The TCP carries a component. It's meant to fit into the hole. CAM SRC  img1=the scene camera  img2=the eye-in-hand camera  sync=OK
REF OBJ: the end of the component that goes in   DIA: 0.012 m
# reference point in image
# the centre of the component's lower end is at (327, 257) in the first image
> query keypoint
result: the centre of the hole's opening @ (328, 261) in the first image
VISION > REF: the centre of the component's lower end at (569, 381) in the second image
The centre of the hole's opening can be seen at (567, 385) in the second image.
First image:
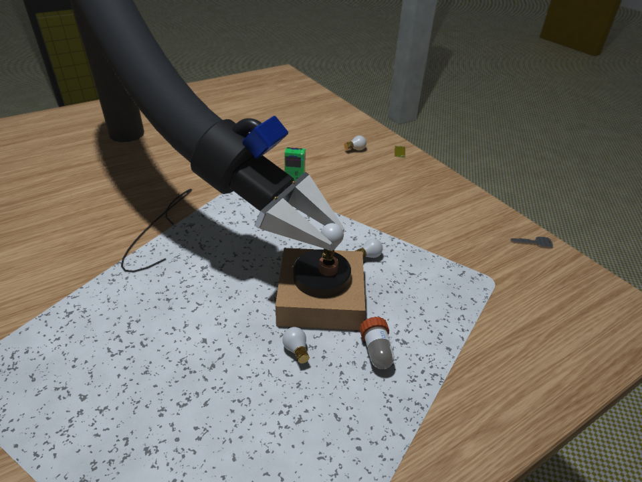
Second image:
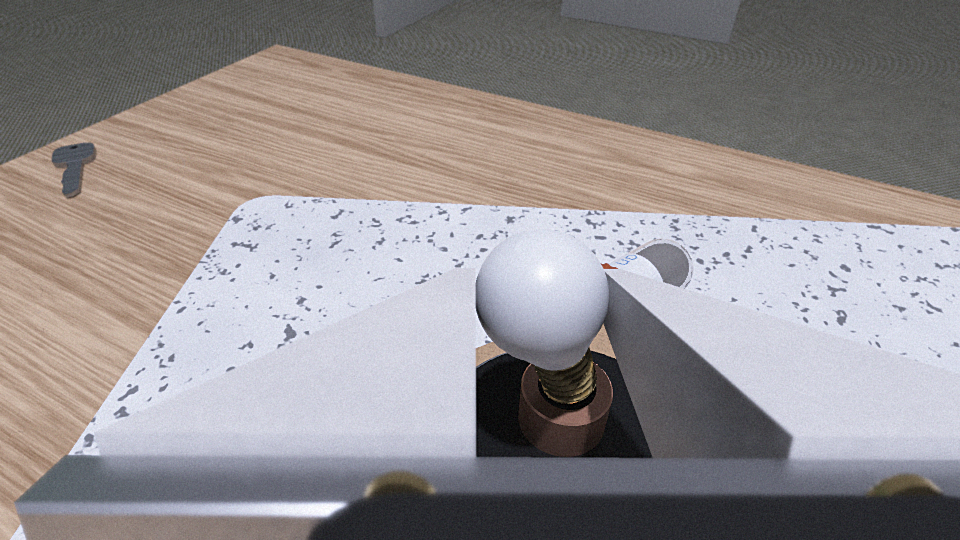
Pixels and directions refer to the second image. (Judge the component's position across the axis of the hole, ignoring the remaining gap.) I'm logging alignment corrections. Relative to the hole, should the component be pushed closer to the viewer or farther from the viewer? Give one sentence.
It should be pushed farther from the viewer.

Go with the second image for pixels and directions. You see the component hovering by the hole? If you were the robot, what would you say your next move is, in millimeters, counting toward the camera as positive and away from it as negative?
-2 mm

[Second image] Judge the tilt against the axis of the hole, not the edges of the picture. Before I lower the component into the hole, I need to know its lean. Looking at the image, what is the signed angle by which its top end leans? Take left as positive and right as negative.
17°

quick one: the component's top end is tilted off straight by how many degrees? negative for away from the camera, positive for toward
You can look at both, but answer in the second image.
+6°

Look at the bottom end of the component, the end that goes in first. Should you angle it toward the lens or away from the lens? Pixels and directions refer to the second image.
toward
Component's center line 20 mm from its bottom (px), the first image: (330, 240)
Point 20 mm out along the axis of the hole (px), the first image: (329, 247)
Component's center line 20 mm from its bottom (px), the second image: (548, 319)
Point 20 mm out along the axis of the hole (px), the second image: (578, 321)
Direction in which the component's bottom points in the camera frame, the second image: [0.30, 0.71, 0.64]
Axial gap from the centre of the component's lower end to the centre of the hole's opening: 4 mm
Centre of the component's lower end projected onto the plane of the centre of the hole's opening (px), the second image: (567, 393)
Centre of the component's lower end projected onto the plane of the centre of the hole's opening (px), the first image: (327, 260)

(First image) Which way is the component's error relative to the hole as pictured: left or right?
Left

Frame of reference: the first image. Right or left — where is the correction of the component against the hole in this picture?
Right

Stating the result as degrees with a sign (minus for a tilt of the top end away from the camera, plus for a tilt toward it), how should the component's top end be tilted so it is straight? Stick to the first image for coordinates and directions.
+17°

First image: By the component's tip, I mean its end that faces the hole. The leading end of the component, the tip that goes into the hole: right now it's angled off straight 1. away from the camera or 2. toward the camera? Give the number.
2
